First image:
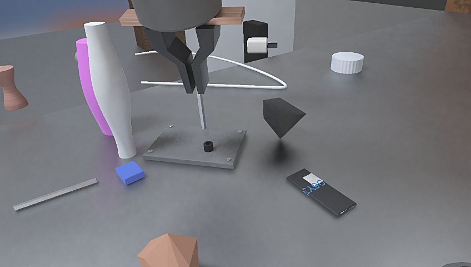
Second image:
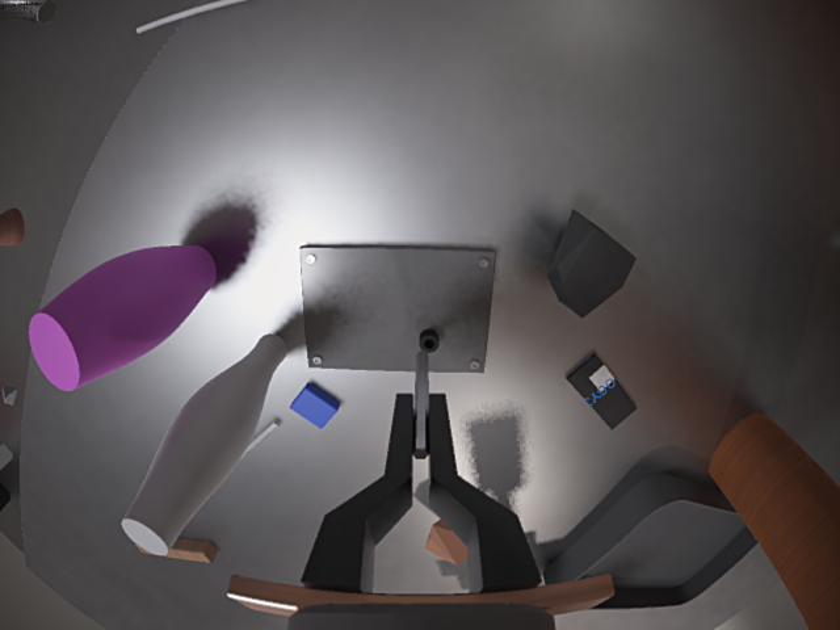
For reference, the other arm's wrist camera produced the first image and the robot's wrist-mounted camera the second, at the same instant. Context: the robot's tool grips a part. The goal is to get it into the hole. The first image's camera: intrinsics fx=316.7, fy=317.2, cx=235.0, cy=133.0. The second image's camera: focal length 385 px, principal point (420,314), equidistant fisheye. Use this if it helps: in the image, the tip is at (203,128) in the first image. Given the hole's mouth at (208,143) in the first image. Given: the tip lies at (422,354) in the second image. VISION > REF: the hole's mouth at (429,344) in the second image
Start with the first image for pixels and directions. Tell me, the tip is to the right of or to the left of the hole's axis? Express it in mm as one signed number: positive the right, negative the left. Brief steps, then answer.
Tip at (203,128), hole at (208,143)
Gap along the axis ≈ 14.7 mm
Pushed straight in, it lands at (205,141)
Its miss has a component of 2.7 px to the left
Scale that way ≈ 1.07 px/mm
Offset = 2.7 / 1.07 = 2.5 mm
Answer: -2.5

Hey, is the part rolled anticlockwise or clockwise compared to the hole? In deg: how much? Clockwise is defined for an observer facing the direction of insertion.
Can't tell exactly from this view: somewhere between 21° clockwise and 10° anticlockwise. A closer look or another angle would help.

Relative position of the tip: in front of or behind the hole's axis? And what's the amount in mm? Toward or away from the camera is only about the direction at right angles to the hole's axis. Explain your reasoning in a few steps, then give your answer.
The first image: tip at (203,128), hole at (208,143)
The second image: tip at (422,354), hole at (429,344)
Let g be the gap along the axis, d the offset away from the first image's camera, and s the offset to the right in the first image
s ≈ -2.5 mm
In the first image it looks 14.0 mm out along the axis: 0.85 g + 0.53 d = 14.0
In the second image it looks 4.2 mm out along the axis: 0.42 g - 0.88 d - 0.23 s = 4.2
Solving: g = 14.7 mm, d = 2.9 mm
Answer: behind, 2.9 mm

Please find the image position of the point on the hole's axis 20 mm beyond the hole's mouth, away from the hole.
(206,124)

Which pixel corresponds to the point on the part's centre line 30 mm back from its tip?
(199,98)

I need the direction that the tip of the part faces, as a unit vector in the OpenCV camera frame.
[0.07, 0.86, 0.51]

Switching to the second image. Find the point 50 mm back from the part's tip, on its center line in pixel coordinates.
(421,429)

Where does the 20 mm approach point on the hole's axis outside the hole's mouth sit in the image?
(430,365)

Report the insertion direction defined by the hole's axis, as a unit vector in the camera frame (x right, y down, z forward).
[-0.01, -0.35, 0.94]

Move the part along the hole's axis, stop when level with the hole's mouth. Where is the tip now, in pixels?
(421,340)
